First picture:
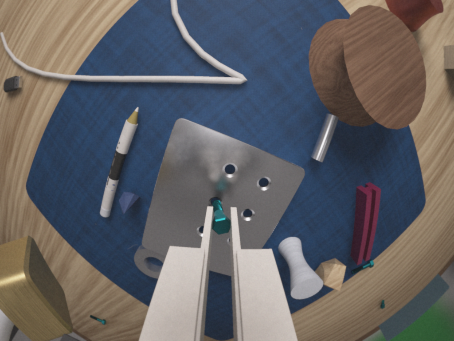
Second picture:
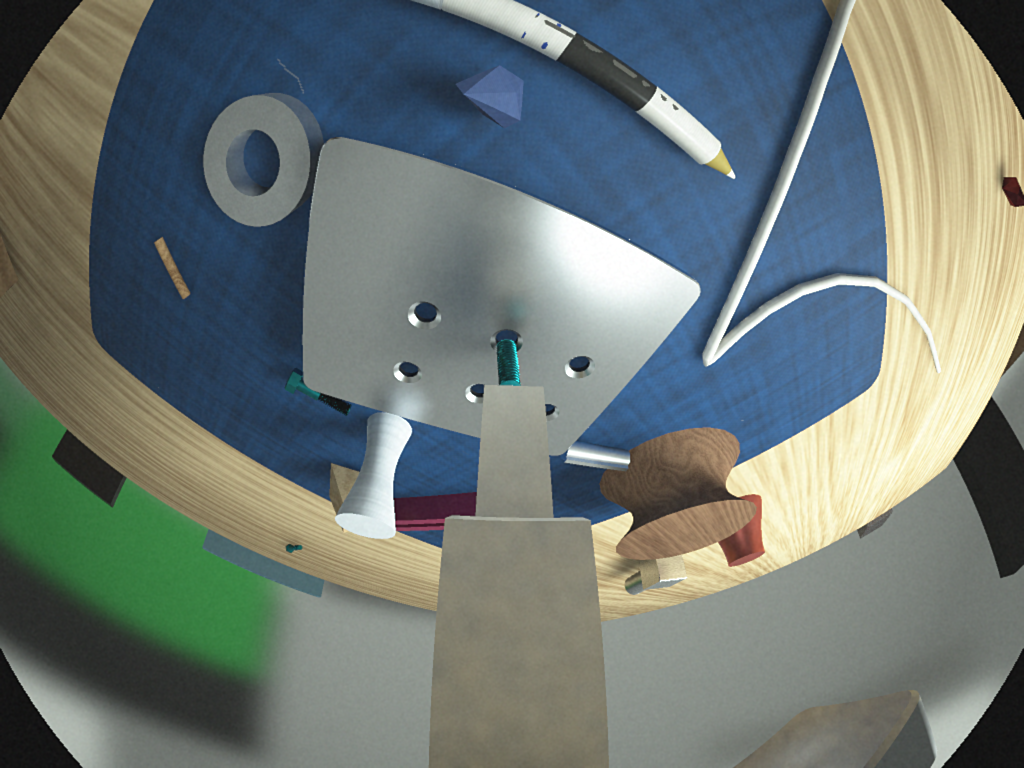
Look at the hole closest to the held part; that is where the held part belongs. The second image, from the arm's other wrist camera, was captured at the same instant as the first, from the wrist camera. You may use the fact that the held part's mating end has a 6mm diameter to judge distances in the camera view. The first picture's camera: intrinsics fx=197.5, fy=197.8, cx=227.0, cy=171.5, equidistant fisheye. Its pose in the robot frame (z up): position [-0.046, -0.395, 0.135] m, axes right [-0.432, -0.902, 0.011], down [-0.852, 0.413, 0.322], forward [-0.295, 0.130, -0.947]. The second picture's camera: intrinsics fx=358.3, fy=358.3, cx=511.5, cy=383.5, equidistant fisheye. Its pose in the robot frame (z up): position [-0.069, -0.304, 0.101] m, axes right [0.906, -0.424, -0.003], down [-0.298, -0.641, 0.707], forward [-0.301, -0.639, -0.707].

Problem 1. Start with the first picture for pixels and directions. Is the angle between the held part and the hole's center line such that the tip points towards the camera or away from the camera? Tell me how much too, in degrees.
5° away
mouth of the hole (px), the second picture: [506, 342]
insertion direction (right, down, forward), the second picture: [0.00, -0.71, 0.71]
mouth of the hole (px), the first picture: [215, 203]
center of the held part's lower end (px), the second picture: [506, 345]
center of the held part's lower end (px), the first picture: [216, 203]
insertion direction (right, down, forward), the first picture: [-0.01, -0.32, 0.95]
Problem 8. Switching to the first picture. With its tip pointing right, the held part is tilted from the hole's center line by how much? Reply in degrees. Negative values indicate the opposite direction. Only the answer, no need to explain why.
-7
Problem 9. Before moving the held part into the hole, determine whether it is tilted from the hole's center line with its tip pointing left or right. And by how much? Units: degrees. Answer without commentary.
7° left
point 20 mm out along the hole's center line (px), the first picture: [214, 219]
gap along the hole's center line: 0.5 mm
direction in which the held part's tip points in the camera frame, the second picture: [-0.07, -0.79, 0.61]
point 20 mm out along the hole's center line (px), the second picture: [505, 391]
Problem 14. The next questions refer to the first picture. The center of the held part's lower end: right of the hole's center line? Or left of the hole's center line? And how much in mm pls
0.9 mm right
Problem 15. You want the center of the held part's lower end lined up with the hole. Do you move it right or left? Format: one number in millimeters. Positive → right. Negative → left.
-0.9
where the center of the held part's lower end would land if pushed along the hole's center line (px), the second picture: [506, 344]
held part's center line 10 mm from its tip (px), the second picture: [508, 372]
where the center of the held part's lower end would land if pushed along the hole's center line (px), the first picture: [216, 203]
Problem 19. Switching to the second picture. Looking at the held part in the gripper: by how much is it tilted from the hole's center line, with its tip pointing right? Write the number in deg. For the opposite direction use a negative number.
-5
